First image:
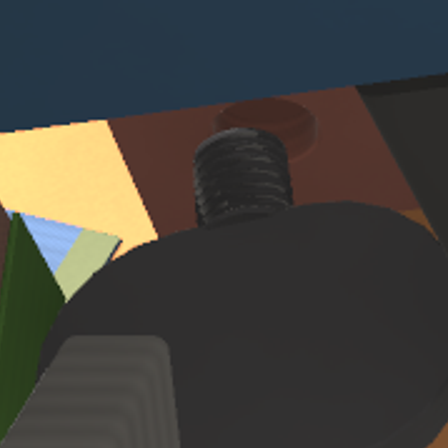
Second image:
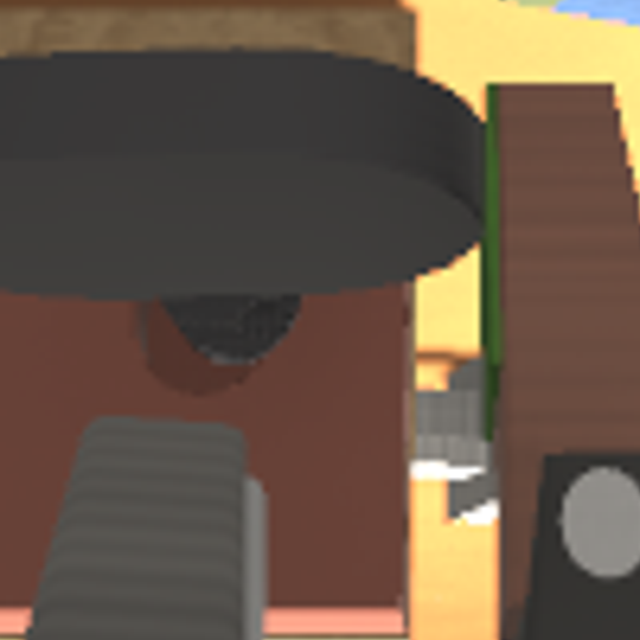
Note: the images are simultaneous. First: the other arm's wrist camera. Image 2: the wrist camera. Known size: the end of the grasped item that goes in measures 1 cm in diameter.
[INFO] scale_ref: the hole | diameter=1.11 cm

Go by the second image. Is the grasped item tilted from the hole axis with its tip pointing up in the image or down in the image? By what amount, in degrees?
Down, 2°

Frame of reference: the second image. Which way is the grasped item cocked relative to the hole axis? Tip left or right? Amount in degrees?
Right, 5°

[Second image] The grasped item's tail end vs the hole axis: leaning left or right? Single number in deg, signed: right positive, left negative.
-5

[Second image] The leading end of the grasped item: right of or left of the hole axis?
Right
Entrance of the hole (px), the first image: (265, 134)
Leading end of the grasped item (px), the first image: (239, 154)
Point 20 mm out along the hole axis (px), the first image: (264, 292)
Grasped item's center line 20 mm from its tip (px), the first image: (255, 316)
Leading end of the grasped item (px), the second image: (241, 293)
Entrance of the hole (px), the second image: (207, 305)
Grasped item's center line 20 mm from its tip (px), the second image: (188, 205)
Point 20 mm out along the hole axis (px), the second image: (175, 230)
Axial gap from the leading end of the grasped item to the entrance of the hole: 0.0020 m
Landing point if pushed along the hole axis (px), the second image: (244, 300)
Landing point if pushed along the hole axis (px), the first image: (240, 139)

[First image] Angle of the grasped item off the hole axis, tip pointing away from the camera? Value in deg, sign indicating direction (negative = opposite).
-1

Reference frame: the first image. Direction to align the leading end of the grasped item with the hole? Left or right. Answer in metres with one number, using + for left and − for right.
-0.0026
